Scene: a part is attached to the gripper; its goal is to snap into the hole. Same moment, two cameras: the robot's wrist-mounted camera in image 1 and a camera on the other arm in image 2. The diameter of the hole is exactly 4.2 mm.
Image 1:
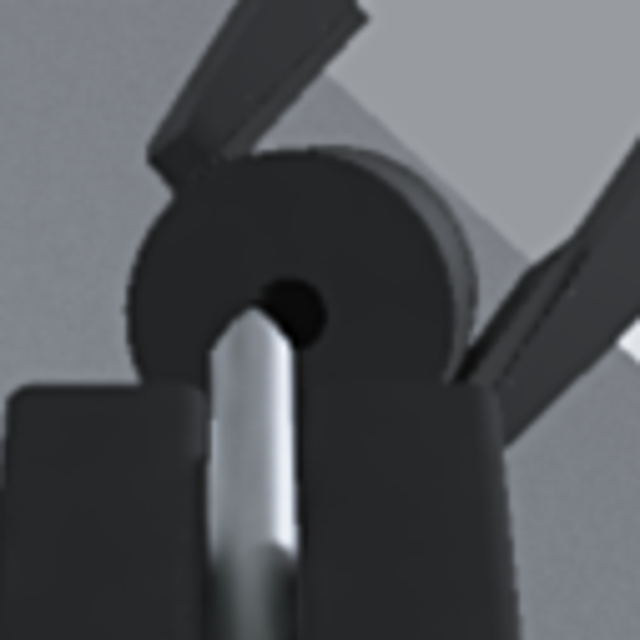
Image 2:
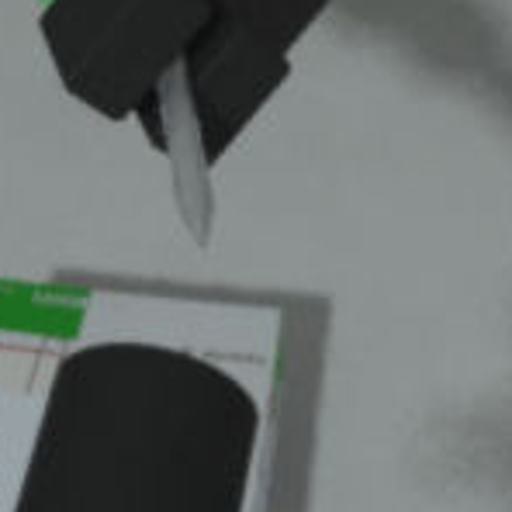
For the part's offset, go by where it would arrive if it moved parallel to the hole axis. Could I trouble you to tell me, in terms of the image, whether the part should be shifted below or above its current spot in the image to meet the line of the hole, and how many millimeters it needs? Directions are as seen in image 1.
Below, 1.0 mm
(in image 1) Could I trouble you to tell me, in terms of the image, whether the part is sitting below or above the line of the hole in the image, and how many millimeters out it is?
Above, 1.0 mm
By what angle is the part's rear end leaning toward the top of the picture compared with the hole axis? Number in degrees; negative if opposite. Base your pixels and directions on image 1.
-20
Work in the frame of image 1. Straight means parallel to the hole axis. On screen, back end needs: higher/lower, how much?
Higher, 20°
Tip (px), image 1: (251, 313)
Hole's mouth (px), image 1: (288, 315)
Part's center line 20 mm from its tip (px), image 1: (251, 492)
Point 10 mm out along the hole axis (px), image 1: (270, 325)
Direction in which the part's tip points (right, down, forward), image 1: [0.00, -0.22, 0.98]
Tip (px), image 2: (203, 245)
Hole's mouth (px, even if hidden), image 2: (157, 398)
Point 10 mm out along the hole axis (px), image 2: (179, 308)
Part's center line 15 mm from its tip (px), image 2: (185, 148)
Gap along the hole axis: 17.2 mm
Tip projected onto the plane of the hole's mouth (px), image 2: (166, 396)
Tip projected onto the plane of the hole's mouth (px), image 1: (284, 297)
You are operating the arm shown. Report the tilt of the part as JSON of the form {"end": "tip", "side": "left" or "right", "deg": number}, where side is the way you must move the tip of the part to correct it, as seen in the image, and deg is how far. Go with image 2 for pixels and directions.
{"end": "tip", "side": "left", "deg": 16}
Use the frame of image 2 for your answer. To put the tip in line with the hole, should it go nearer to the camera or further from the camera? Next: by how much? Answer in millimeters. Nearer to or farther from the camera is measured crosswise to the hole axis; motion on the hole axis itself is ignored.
0.7 mm further
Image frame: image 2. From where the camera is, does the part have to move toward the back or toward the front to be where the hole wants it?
back
